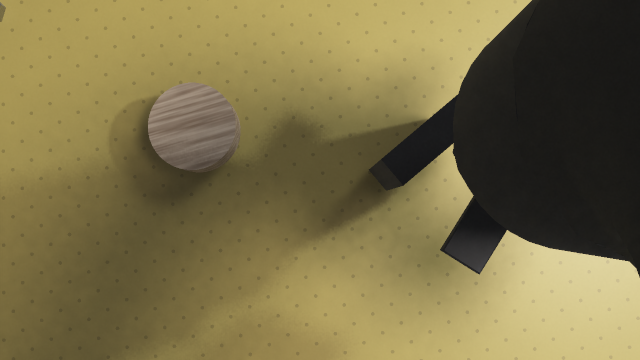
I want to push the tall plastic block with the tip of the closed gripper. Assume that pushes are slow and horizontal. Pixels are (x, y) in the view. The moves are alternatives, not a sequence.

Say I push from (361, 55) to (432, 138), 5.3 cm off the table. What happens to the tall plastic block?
It starts to tip over.

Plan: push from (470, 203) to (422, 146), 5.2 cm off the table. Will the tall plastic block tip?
Yes.

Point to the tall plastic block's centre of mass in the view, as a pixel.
(418, 148)
